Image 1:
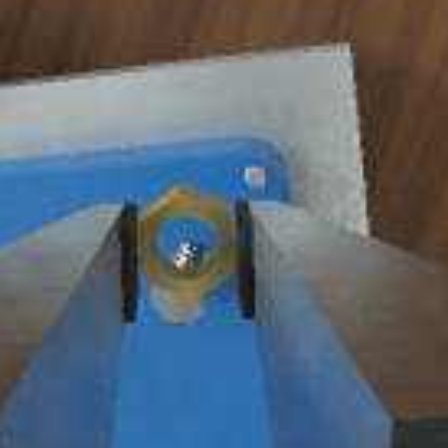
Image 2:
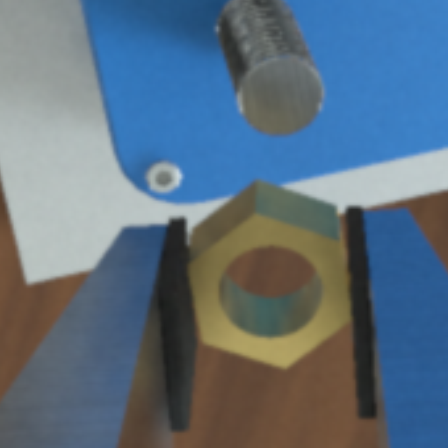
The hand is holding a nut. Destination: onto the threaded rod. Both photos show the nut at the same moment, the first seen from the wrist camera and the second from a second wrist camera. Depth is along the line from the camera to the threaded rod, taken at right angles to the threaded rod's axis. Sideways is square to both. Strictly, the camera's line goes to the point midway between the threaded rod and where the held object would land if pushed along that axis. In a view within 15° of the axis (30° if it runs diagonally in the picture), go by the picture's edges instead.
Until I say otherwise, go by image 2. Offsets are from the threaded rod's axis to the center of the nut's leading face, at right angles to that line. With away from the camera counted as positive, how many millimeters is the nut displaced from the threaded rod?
13.6 mm
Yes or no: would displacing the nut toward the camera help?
Yes
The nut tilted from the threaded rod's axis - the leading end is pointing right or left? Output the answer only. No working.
Right
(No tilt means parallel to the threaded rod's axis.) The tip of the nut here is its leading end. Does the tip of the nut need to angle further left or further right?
Further left
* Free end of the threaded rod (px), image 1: [177, 300]
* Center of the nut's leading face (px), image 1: [186, 235]
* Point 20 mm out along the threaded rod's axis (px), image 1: [160, 338]
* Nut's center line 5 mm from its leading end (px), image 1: [186, 242]
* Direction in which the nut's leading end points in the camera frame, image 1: [-0.02, -0.14, 0.99]
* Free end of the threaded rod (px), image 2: [281, 97]
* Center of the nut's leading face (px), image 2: [271, 253]
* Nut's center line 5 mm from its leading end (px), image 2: [270, 275]
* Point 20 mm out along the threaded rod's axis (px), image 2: [309, 173]
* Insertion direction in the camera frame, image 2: [-0.19, -0.30, 0.94]
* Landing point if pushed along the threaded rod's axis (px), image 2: [261, 219]
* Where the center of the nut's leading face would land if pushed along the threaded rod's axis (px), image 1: [192, 223]
